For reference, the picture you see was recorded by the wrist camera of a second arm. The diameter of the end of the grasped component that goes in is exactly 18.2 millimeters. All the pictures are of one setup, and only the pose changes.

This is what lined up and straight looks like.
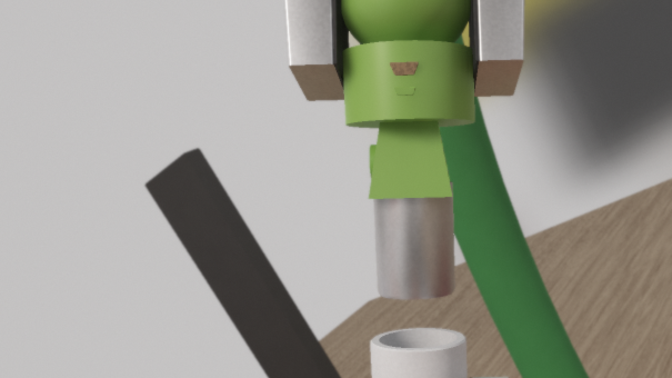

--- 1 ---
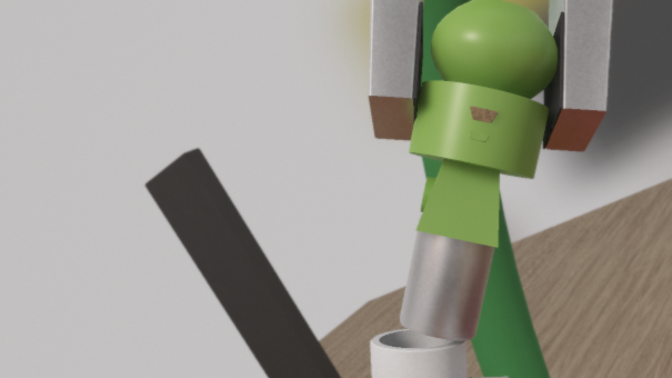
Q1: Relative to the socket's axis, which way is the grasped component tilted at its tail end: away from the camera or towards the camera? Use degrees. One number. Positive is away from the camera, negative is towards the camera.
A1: +1
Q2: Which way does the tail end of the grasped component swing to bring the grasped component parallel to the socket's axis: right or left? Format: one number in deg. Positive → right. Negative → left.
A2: -13
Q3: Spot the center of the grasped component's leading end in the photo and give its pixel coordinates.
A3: (437, 329)
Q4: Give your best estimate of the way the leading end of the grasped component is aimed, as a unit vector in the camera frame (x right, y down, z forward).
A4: [-0.20, 0.97, 0.14]
